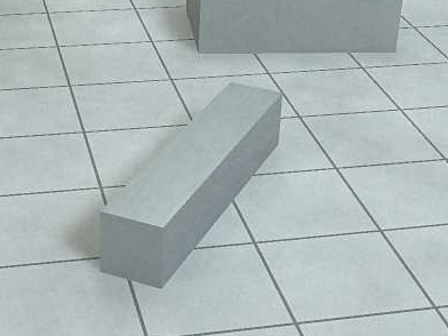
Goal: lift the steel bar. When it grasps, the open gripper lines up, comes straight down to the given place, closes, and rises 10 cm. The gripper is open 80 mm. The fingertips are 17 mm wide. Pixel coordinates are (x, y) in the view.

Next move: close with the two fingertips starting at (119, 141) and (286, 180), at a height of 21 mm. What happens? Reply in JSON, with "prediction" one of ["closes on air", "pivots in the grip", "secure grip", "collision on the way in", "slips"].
{"prediction": "secure grip"}
